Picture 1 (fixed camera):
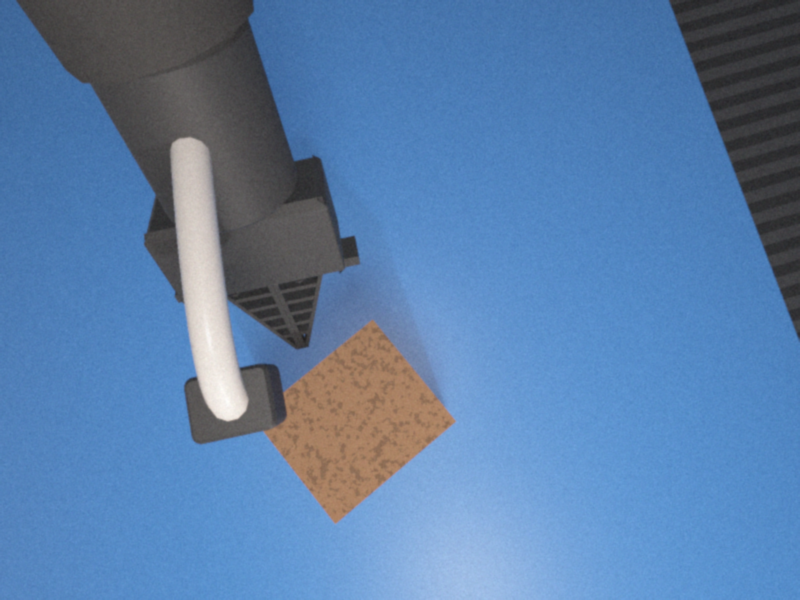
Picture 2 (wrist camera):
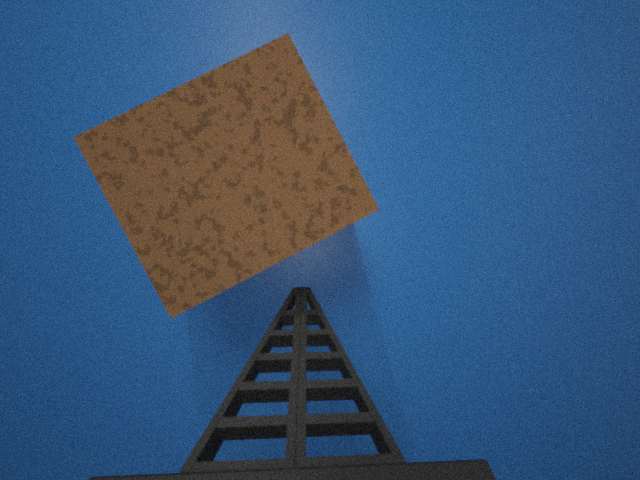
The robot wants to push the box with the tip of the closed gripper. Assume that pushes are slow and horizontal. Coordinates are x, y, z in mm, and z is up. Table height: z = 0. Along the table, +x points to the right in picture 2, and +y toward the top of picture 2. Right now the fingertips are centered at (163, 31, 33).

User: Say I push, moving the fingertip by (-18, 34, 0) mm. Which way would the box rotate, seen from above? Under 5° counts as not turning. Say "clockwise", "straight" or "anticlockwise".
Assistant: straight
